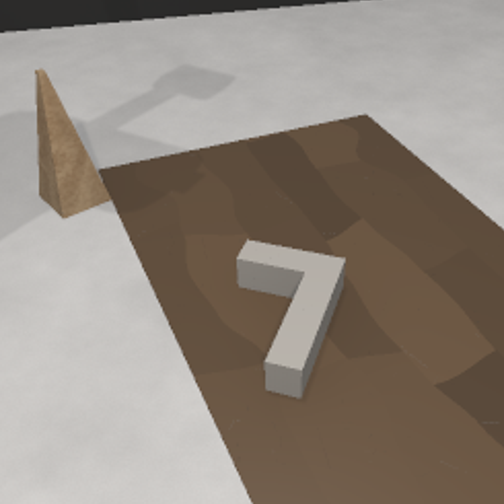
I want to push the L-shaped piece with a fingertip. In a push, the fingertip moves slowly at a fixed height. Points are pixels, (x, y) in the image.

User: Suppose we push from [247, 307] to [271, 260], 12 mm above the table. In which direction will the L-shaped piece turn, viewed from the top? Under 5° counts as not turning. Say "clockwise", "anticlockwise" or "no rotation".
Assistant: clockwise
